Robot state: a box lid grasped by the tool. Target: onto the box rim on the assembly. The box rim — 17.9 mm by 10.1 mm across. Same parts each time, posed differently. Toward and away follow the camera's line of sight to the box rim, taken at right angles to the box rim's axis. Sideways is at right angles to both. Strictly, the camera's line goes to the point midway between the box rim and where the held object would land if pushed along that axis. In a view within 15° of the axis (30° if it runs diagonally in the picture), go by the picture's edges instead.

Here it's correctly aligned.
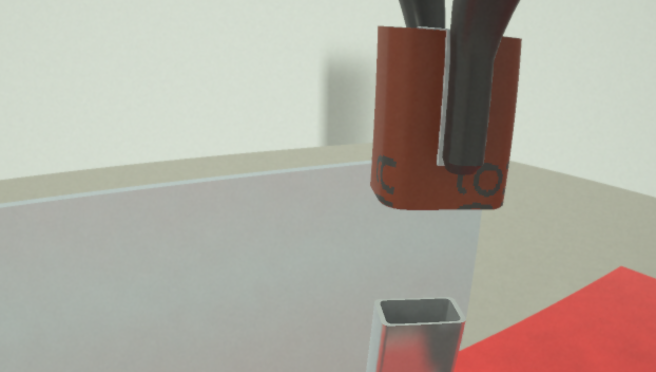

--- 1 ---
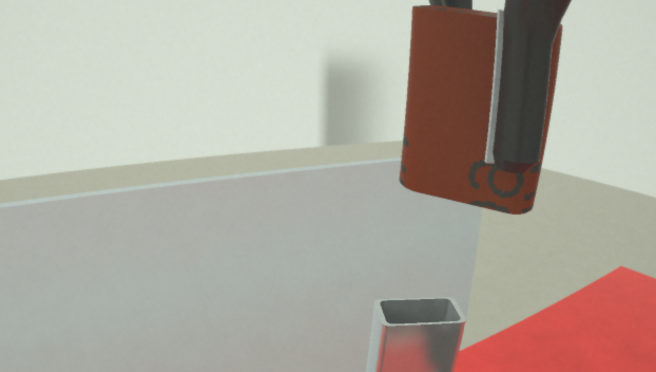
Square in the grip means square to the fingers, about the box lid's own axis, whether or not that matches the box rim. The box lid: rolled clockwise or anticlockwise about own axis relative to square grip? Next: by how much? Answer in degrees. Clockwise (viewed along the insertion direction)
clockwise, 31 degrees
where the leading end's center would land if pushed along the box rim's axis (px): [446, 323]
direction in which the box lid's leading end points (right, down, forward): [0.00, 0.90, 0.44]
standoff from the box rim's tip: 28.5 mm

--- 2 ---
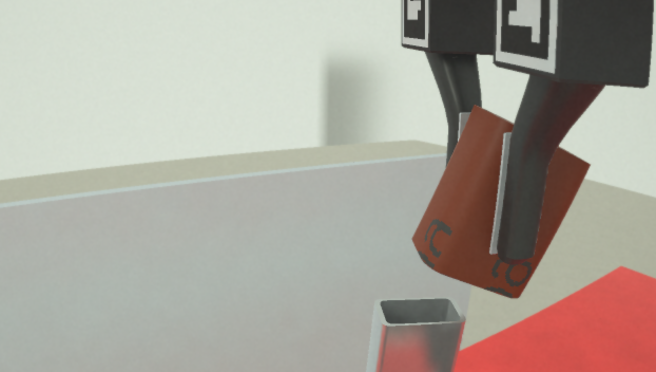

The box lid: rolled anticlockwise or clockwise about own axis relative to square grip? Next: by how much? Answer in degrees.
clockwise, 7 degrees
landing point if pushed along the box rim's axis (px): [458, 307]
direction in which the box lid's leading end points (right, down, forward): [-0.34, 0.87, 0.35]
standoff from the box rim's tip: 9.4 mm

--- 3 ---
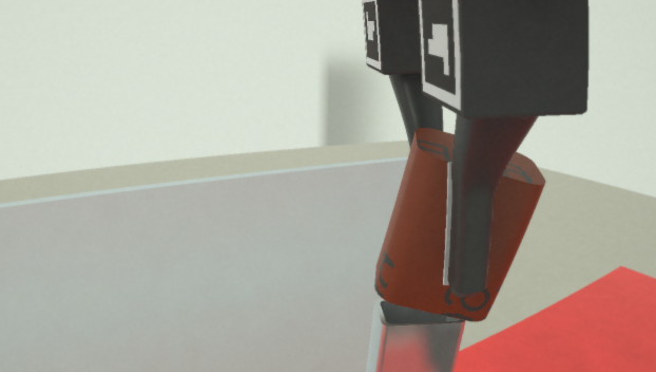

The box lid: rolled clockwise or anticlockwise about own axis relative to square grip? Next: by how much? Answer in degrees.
clockwise, 12 degrees
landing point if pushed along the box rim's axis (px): [427, 310]
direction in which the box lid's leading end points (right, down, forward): [-0.15, 0.86, 0.48]
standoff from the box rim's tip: 4.9 mm

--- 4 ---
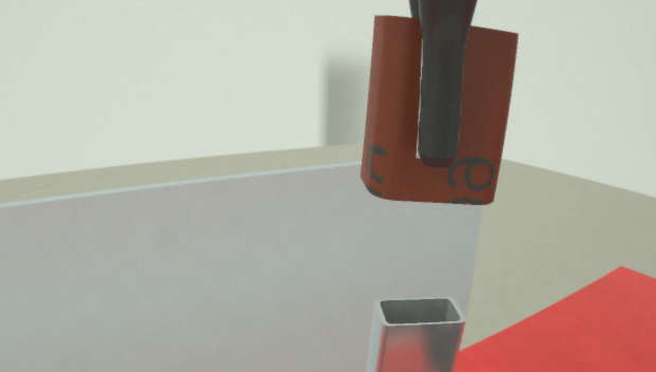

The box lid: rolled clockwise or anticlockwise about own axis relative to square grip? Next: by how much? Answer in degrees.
anticlockwise, 13 degrees
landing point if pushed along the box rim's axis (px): [410, 311]
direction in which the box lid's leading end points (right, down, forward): [-0.05, 0.93, 0.36]
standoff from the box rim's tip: 26.3 mm

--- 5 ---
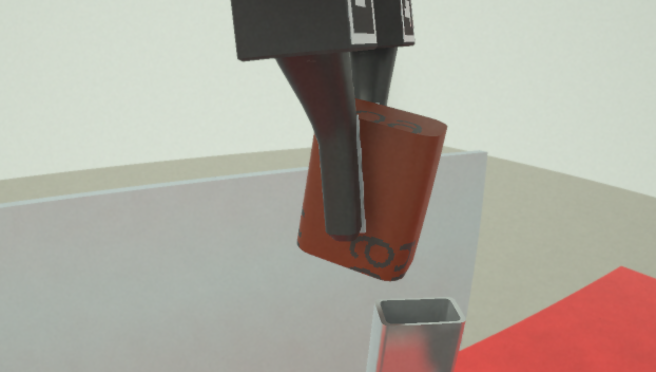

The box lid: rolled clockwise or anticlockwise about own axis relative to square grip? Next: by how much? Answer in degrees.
clockwise, 4 degrees
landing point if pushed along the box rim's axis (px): [352, 286]
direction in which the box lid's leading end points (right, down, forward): [-0.12, 0.90, 0.43]
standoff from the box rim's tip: 8.7 mm

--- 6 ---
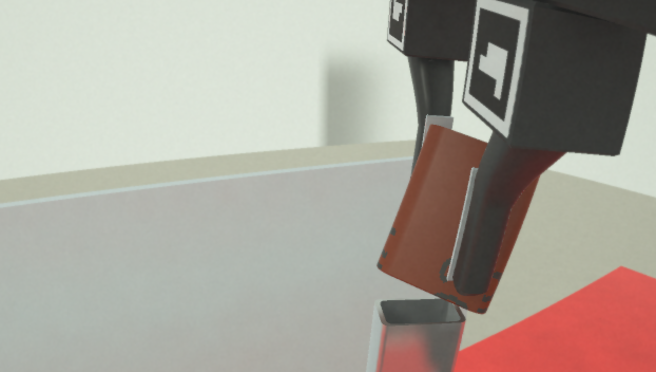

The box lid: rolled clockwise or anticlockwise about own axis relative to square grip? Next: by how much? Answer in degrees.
clockwise, 35 degrees
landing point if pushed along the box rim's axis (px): [429, 310]
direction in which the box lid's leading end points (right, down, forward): [-0.34, 0.93, 0.13]
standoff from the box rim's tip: 5.3 mm

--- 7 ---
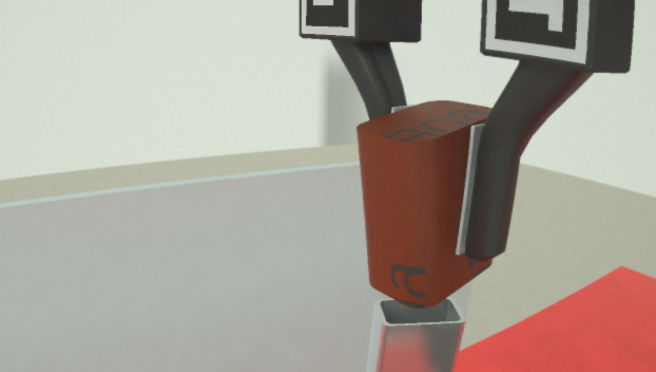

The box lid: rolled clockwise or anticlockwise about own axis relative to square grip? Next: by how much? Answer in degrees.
0 degrees
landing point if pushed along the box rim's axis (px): [424, 318]
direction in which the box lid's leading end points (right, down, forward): [0.15, 0.90, 0.40]
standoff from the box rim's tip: 10.7 mm
